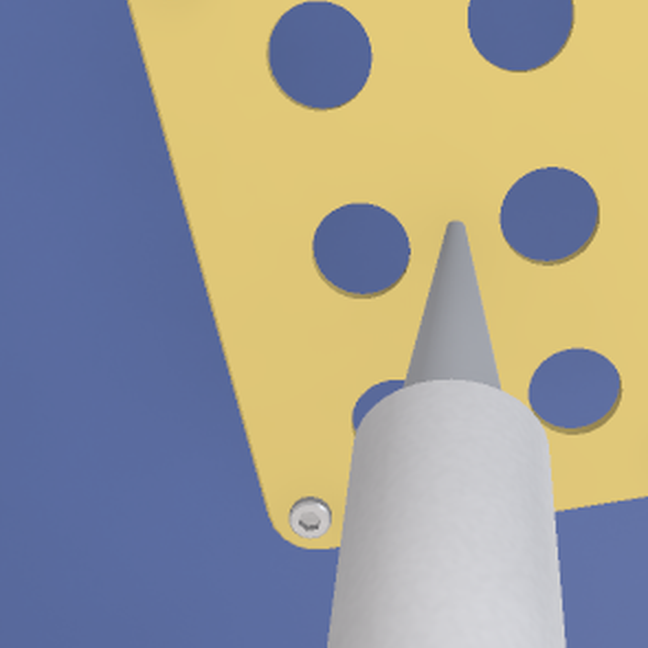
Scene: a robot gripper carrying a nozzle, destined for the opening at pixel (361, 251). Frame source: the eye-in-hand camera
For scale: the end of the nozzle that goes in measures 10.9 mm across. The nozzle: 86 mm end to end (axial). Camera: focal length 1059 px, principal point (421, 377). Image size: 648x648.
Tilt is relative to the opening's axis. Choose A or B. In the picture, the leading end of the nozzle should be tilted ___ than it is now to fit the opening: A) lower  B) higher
A
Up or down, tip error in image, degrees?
Up 17°
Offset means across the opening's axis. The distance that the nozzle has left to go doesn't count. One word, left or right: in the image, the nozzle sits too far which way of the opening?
right
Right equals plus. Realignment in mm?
-11.0 mm
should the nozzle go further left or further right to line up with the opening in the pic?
further left
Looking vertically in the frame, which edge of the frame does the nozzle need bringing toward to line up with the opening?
The bottom edge
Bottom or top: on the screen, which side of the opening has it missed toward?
top
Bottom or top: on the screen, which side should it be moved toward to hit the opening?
bottom
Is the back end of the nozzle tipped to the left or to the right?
left
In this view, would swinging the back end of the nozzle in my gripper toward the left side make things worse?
Yes
